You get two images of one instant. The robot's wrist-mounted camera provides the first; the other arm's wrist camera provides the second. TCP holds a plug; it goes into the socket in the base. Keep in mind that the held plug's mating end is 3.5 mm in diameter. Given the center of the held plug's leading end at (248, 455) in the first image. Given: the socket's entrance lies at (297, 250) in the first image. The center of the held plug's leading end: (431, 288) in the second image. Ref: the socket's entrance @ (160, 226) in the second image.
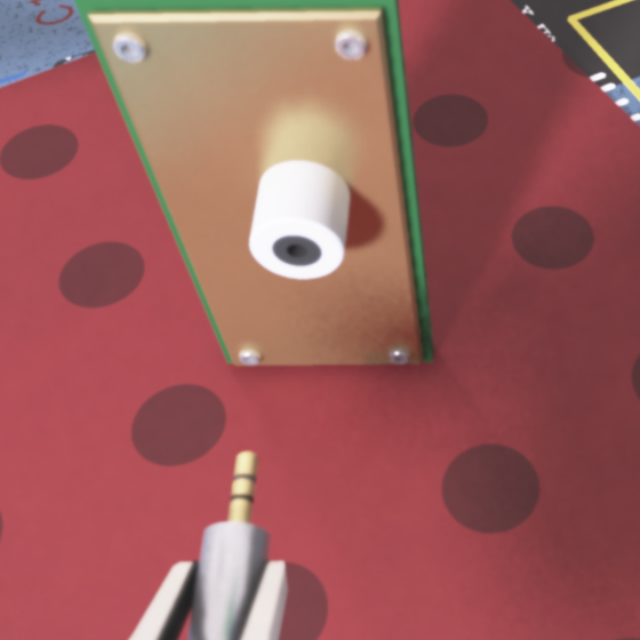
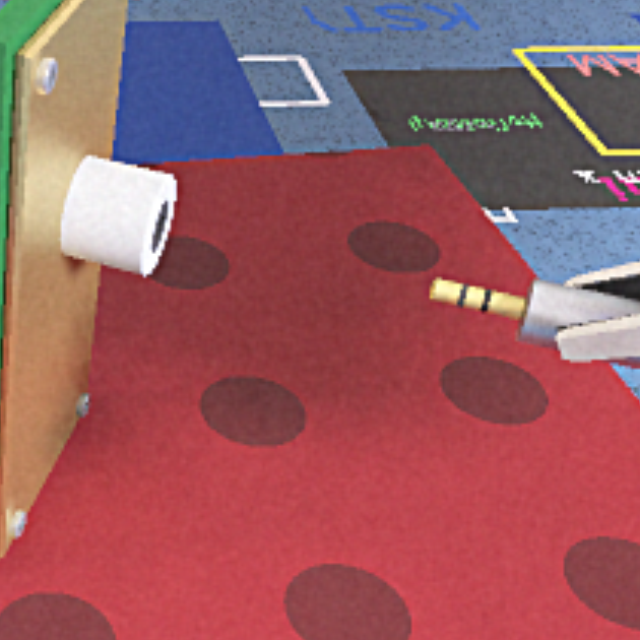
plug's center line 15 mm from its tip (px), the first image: (236, 541)
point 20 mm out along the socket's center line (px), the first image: (285, 337)
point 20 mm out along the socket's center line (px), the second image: (275, 254)
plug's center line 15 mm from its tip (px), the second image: (532, 311)
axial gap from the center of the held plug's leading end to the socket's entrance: 45 mm
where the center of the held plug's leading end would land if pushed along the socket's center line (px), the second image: (157, 221)
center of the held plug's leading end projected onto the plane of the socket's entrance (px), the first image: (280, 242)
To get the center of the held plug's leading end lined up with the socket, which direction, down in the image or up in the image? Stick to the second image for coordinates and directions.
down
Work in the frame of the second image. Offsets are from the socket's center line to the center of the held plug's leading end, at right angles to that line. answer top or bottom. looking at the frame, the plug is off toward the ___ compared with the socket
top
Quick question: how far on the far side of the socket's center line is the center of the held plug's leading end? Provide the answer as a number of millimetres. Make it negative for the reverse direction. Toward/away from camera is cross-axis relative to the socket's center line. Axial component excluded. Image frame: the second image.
-4
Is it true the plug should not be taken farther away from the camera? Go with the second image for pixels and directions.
No
